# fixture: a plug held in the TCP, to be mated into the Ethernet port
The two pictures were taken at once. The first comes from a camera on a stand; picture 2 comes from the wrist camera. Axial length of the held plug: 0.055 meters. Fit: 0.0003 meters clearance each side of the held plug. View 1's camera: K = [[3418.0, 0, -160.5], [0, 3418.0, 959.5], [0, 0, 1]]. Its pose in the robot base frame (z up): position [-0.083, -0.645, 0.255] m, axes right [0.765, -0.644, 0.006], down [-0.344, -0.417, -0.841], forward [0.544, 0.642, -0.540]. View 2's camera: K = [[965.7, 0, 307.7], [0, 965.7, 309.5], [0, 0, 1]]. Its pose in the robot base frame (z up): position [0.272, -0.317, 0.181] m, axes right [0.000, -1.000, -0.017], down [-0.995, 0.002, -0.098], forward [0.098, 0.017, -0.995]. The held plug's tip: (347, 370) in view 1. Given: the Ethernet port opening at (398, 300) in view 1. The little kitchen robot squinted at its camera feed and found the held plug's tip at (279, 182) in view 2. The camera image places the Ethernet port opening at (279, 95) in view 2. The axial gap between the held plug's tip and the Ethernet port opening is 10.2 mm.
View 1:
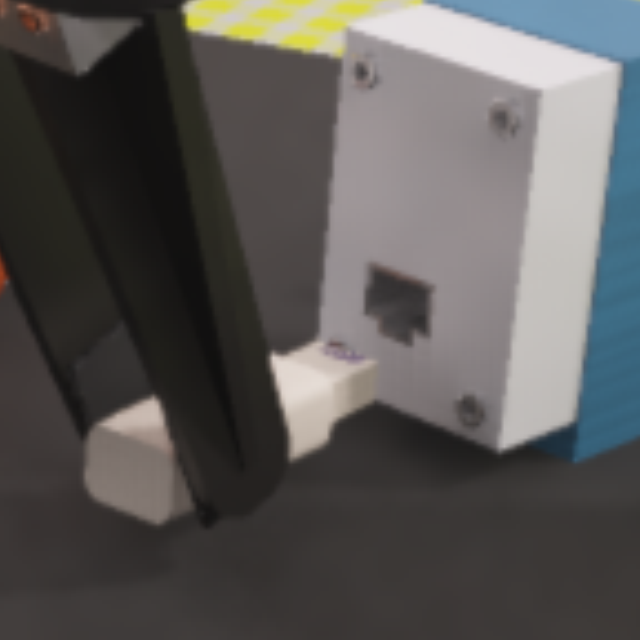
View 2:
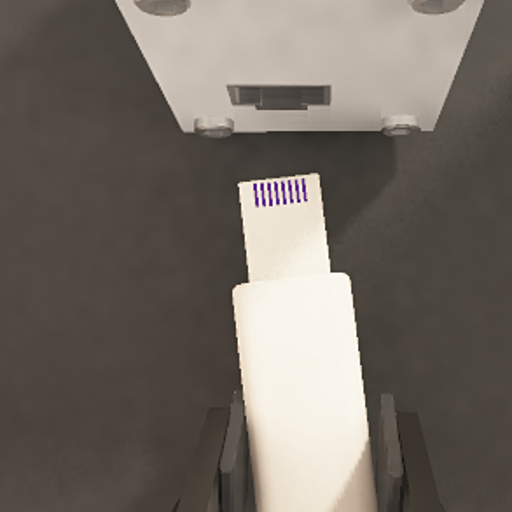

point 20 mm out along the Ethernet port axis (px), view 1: (311, 330)
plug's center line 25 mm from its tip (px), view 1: (250, 416)
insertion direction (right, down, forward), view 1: [0.77, -0.34, 0.54]
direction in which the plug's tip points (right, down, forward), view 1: [0.69, -0.39, 0.62]
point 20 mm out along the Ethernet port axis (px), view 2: (279, 237)
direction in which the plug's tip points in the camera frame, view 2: [-0.12, -0.99, 0.10]
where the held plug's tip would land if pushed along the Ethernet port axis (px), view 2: (279, 115)
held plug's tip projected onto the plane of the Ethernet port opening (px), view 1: (390, 354)

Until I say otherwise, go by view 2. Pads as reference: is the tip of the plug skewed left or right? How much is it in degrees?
8° left

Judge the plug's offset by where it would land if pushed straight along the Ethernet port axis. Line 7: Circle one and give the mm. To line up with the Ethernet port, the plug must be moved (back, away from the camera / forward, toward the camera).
Forward, toward the camera, 9.3 mm

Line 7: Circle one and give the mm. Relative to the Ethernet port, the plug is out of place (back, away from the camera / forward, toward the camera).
Back, away from the camera, 9.3 mm

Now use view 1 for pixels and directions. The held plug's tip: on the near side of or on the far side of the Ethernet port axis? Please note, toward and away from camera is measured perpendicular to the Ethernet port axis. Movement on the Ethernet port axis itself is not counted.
far side
